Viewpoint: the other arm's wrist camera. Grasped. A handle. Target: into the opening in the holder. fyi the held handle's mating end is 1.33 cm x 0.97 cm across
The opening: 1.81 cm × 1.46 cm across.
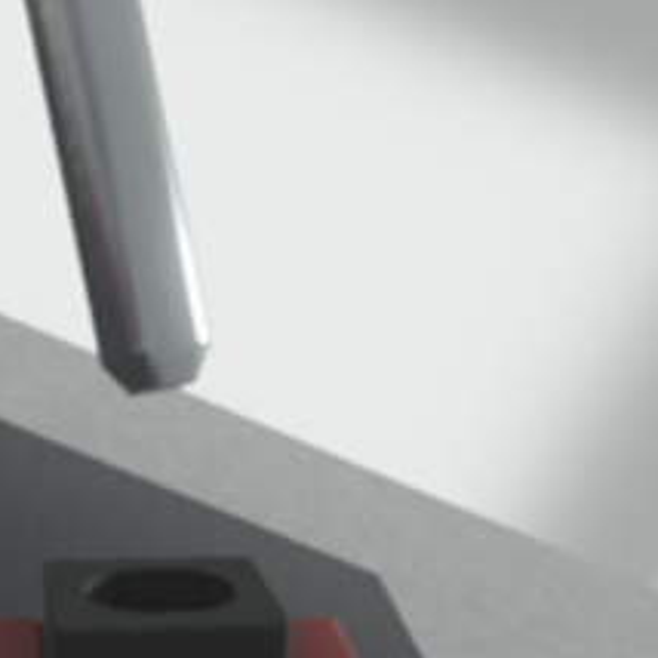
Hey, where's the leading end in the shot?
(163, 389)
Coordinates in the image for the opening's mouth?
(160, 589)
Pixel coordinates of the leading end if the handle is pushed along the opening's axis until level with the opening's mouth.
(157, 584)
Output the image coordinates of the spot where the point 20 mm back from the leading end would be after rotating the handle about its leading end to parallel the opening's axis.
(169, 204)
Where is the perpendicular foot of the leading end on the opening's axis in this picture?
(166, 392)
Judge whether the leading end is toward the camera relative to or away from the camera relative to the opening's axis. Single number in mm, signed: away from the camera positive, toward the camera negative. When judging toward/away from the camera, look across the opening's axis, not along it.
1.9
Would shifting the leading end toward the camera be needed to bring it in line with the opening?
Yes
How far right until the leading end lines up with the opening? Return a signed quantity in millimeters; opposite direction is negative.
0.4
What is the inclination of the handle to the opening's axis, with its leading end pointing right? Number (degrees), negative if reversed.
14
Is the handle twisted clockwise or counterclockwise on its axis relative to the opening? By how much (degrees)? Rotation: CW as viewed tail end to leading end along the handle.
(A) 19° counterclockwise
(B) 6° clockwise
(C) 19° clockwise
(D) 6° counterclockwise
A
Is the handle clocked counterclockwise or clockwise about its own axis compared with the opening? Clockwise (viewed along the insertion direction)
Counterclockwise
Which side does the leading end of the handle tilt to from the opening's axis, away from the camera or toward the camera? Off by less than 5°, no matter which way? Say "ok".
Toward
